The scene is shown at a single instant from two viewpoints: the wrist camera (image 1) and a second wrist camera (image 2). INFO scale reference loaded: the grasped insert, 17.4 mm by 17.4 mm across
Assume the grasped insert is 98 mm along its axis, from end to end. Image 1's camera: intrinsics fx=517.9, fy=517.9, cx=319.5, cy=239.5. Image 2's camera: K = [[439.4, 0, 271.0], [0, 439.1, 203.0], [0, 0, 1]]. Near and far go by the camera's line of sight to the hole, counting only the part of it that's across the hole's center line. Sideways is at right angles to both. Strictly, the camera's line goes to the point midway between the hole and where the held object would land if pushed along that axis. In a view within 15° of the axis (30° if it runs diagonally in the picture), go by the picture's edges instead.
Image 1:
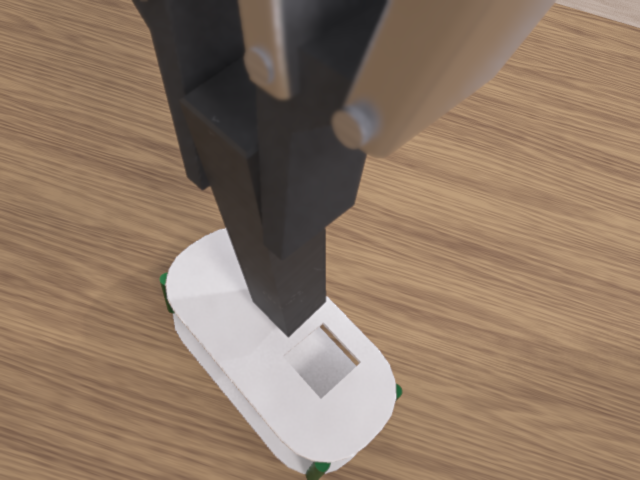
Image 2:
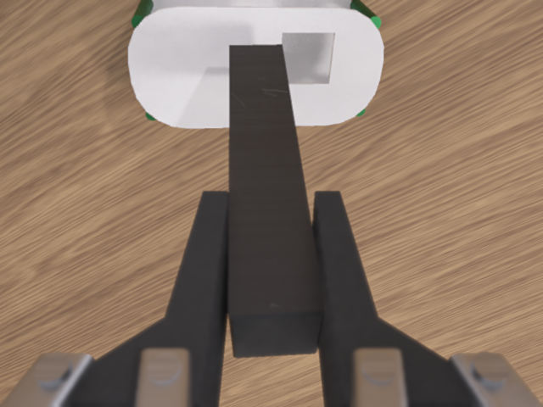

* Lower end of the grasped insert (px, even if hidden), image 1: (289, 302)
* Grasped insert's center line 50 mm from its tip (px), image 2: (263, 167)
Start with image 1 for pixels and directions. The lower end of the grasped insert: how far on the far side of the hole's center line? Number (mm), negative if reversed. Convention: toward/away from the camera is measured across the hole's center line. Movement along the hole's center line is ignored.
11
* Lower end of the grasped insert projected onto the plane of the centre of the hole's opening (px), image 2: (253, 56)
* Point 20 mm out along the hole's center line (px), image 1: (331, 337)
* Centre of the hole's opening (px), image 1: (322, 359)
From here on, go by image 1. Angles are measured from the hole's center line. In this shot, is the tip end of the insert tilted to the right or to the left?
It's tilted to the right.
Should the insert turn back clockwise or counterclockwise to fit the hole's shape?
clockwise
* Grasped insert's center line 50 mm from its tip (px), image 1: (276, 232)
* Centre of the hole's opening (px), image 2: (306, 59)
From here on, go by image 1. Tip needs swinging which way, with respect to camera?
Toward the camera.
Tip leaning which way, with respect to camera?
Away from the camera.
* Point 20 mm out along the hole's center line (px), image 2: (317, 80)
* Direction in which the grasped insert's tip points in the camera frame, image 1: [0.01, 0.46, 0.89]
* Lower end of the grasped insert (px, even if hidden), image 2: (256, 67)
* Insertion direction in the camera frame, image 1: [-0.14, 0.52, 0.84]
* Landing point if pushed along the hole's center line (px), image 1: (286, 315)
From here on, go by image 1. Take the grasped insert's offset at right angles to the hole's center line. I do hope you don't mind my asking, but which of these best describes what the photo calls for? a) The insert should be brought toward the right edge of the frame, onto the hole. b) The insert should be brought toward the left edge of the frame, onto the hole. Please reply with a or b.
a
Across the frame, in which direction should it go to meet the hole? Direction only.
right
